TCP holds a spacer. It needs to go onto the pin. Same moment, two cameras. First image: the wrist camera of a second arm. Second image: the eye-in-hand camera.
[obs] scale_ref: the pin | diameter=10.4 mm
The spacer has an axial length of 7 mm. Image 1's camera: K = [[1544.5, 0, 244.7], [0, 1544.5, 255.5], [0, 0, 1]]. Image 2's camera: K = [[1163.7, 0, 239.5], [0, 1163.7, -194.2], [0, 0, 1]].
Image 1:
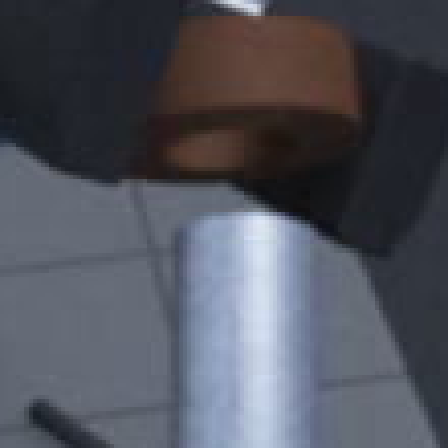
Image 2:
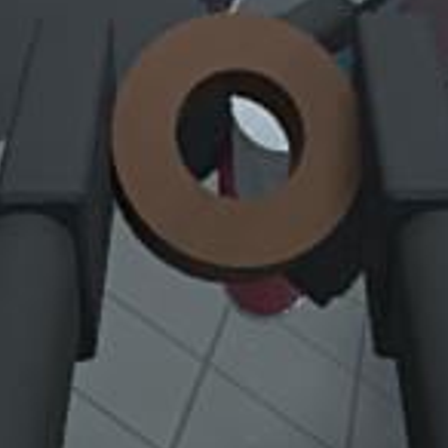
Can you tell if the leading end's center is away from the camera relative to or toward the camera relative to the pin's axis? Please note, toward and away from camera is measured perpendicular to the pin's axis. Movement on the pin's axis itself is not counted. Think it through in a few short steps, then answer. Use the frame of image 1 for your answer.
Image 1: leading end at [229, 149], pin at [245, 238]
Image 2: leading end at [229, 156], pin at [284, 99]
Let g be the gap along the axis, d the offset away from image 1's camera, and s the offset to the right in image 1
s ≈ -1.2 mm
In image 1 it looks 7.1 mm out along the axis: 0.95 g - 0.32 d = 7.1
In image 2 it looks -5.5 mm out along the axis: 0.31 g - 0.81 d + 0.49 s = -5.5
Solving: g = 10.9 mm, d = 10.2 mm
Final answer: away
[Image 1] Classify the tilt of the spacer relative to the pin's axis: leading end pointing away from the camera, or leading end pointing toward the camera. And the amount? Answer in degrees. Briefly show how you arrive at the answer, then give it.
Leading end at [229, 149]
10 mm back along its center line: [218, 32]
If it were straight, that would be at [230, 36]
The difference has a component of 5.0 px toward the camera
At about 5.37 px/mm, that's 5.0 / 5.37 = 0.9 mm
Its back end leans asin(0.9 / 10) = 5° that way, so its leading end points away from the camera
Final answer: away, 5°
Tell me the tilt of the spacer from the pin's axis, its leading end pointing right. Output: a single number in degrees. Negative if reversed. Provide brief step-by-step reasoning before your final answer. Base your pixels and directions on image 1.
Leading end at [229, 149]
10 mm back along its center line: [218, 32]
If it were straight, that would be at [230, 36]
The difference has a component of 11.9 px left
At about 12.18 px/mm, that's 11.9 / 12.18 = 1.0 mm
Its back end leans asin(1.0 / 10) = 6° that way, so its leading end points right
Final answer: 6
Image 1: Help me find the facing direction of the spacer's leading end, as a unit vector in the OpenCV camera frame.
[0.10, 0.97, -0.21]
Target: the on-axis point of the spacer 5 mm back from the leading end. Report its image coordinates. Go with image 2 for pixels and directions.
[236, 140]
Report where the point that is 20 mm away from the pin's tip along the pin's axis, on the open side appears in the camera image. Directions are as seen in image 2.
[292, 25]
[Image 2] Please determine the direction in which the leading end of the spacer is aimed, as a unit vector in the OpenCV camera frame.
[-0.14, 0.53, 0.83]
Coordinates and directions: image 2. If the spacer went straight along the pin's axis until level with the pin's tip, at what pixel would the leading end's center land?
[229, 187]
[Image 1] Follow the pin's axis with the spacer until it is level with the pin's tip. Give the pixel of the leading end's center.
[229, 279]
